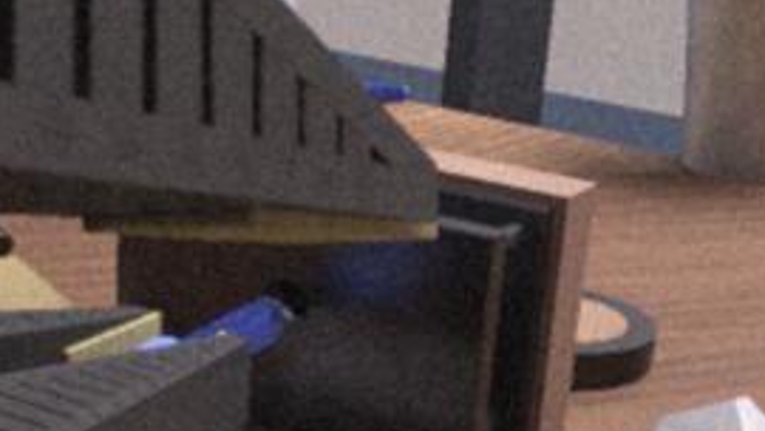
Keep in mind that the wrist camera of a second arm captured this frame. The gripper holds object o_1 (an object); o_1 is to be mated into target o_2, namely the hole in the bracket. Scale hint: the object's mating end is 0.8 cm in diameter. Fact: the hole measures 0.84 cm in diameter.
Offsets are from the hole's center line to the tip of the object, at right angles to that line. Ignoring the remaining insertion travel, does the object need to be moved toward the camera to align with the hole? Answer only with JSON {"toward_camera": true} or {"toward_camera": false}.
{"toward_camera": false}

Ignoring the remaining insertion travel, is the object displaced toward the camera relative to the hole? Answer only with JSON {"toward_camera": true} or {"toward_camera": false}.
{"toward_camera": true}

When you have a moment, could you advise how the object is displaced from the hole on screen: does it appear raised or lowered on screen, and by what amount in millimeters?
Lowered, 1.1 mm
